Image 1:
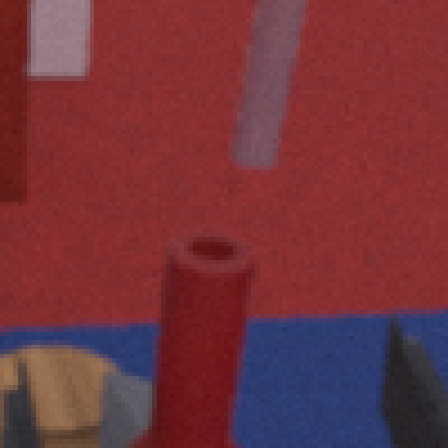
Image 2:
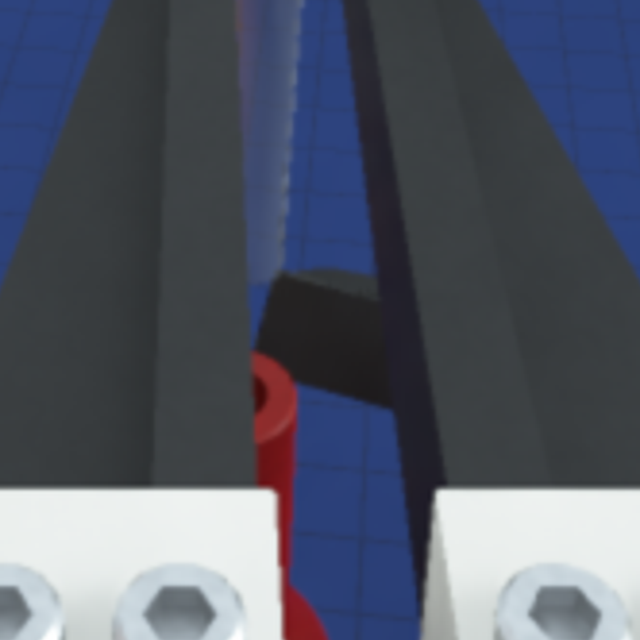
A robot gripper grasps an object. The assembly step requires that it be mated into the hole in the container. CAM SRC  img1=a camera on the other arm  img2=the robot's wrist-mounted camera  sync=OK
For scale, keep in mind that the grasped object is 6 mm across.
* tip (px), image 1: (252,159)
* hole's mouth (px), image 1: (212,249)
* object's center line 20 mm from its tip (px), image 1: (278,18)
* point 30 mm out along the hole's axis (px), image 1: (235,44)
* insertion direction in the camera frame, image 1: [-0.08, 0.87, 0.48]
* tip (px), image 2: (252,264)
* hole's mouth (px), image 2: (234,393)
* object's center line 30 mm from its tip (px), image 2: (269,12)
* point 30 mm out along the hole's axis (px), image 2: (238,166)
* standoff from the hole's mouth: 14 mm
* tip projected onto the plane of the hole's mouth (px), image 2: (250,366)
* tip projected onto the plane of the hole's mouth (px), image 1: (240,253)

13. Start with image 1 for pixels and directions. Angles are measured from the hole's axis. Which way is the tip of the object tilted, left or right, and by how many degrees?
Left, 3 degrees

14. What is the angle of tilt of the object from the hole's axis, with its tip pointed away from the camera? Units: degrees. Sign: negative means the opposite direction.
1

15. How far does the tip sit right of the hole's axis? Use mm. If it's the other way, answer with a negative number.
4
